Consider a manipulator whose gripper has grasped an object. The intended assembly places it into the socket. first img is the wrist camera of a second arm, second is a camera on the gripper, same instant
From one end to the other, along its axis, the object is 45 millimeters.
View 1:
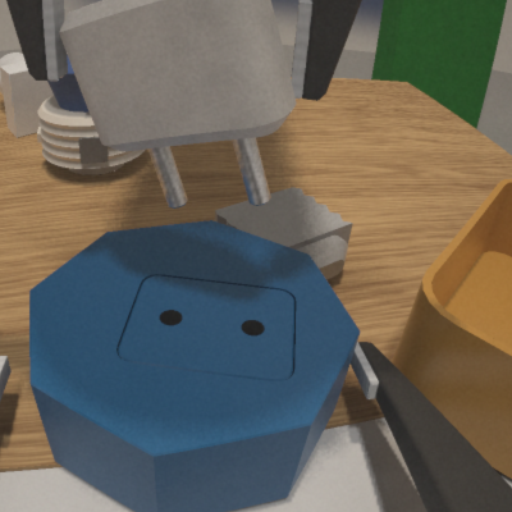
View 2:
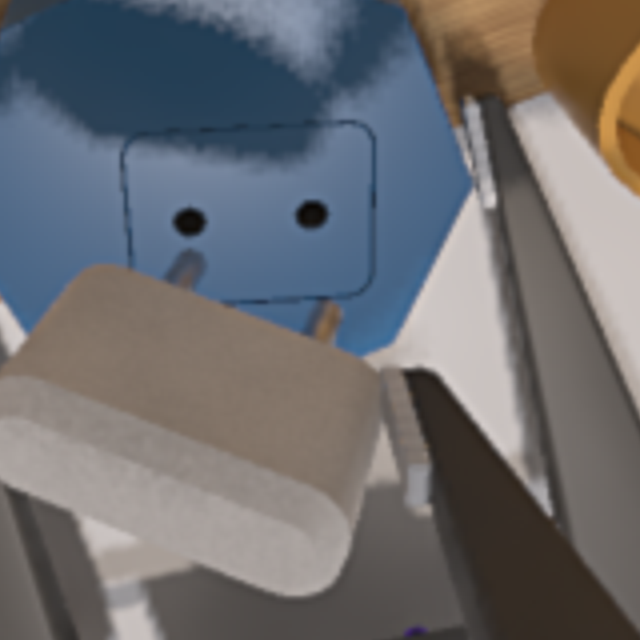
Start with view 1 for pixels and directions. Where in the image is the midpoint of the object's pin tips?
(217, 202)

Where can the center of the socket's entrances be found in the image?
(211, 322)

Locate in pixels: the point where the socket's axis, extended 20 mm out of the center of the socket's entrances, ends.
(216, 251)

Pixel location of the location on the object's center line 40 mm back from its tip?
(157, 12)

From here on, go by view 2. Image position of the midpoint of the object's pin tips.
(259, 286)

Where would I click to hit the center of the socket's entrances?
(251, 218)

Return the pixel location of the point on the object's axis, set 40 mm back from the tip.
(164, 473)

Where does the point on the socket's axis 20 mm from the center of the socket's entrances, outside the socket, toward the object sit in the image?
(260, 284)

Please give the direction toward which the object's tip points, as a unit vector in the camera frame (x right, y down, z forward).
[0.26, -0.45, 0.86]

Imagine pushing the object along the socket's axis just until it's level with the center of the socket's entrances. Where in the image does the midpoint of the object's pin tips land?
(245, 191)

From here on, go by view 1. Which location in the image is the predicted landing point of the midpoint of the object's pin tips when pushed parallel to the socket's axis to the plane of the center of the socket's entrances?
(211, 308)

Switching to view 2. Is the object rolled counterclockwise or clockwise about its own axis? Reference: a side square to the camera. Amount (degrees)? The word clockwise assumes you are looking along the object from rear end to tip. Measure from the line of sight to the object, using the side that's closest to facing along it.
Counterclockwise, 8°

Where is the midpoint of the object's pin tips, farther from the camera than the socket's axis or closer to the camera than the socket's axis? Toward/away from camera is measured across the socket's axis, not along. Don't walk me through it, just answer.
Closer

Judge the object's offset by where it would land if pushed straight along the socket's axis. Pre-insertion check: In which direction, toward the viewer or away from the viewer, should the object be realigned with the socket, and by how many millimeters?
Away from the viewer, 5 mm

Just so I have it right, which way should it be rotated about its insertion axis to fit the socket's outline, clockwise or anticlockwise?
Anticlockwise

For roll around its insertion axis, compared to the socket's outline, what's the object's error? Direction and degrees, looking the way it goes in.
Clockwise 17°

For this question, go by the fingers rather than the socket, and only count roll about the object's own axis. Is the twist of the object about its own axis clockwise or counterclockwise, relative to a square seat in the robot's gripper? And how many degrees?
Clockwise, 16°

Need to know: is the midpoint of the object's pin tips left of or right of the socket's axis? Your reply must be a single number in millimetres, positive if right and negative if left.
0

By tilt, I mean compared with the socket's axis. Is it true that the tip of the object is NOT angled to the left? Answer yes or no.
yes

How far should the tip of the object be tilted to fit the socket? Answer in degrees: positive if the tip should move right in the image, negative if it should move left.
-18°

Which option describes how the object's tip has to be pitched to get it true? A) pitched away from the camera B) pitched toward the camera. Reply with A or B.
B

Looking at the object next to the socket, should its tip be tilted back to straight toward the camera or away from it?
Its tip should be tilted back toward the camera.
